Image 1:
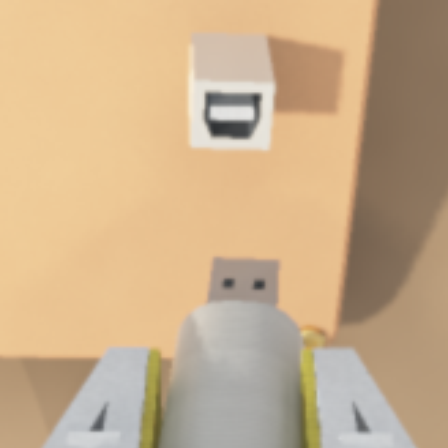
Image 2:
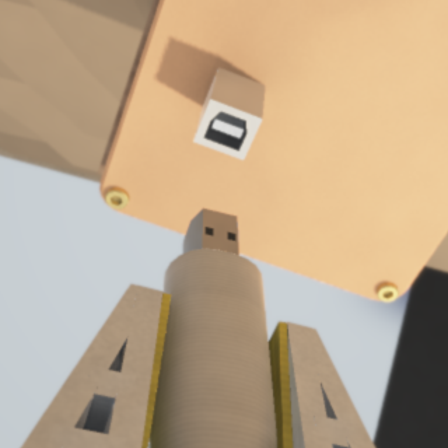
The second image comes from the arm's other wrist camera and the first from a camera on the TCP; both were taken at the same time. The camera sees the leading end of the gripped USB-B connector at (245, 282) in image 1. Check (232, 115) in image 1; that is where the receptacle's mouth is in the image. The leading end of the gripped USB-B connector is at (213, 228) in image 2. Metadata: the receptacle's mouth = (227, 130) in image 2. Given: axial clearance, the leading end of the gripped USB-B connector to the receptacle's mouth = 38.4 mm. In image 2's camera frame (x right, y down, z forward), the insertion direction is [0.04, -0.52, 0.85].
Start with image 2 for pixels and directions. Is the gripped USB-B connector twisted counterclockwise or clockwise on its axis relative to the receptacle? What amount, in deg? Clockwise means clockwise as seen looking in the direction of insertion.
counterclockwise, 3°
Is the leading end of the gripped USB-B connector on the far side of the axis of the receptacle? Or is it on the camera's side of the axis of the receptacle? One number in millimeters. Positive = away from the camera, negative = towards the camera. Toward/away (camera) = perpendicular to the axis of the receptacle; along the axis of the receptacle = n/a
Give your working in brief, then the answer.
Image 2: tip at (213, 228), receptacle at (227, 130)
Image 1: tip at (245, 282), receptacle at (232, 115)
Let g be the gap along the axis, d the offset away from image 2's camera, and s the offset to the right in image 2
s ≈ 0.7 mm
In image 2 it looks 15.9 mm out along the axis: 0.48 g + 0.88 d = 15.9
In image 1 it looks 20.2 mm out along the axis: 0.46 g - 0.88 d + 0.04 s = 20.2
Solving: g = 38.4 mm, d = -2.9 mm
Answer: -2.9
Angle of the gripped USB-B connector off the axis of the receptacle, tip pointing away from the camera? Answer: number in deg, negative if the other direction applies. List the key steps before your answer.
If it were straight, the gripped USB-B connector would be seen about 37° from end-on
It's seen about 39° from end-on
Its rear end leans 39 - 37 = 2° away from the camera, so its tip points towards the camera
Answer: -2
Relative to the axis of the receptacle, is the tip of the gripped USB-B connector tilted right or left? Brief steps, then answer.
Tip at (213, 228)
30 mm back along its center line: (213, 380)
If it were straight, that would be at (187, 373)
The difference has a component of 26.6 px right
At about 8.13 px/mm, that's 26.6 / 8.13 = 3.3 mm
Its rear end leans asin(3.3 / 30) = 6° that way, so its tip points left
Answer: left
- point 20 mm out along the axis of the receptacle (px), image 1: (239, 185)
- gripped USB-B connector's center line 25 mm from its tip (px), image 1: (233, 418)
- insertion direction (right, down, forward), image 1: [-0.07, -0.50, 0.87]
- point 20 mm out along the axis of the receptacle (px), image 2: (218, 180)
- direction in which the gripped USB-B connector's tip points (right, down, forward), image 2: [-0.06, -0.56, 0.83]
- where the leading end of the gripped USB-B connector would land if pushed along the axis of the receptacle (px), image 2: (232, 119)
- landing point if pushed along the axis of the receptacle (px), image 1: (230, 132)
